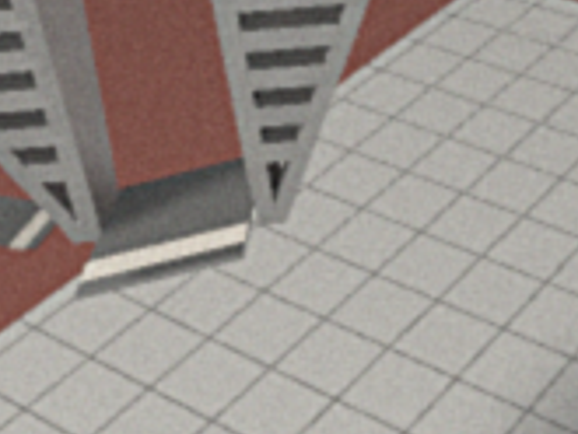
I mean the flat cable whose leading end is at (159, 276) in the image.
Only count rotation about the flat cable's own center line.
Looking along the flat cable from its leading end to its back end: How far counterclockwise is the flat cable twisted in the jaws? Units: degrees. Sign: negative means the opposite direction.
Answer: 9

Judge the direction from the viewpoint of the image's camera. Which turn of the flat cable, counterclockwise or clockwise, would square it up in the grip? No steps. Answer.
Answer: clockwise

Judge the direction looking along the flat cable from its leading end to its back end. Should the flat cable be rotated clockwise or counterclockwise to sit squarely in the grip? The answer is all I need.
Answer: clockwise

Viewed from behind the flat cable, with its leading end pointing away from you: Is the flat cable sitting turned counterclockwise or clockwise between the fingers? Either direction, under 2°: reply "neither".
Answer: clockwise

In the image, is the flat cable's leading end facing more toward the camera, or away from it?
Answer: toward
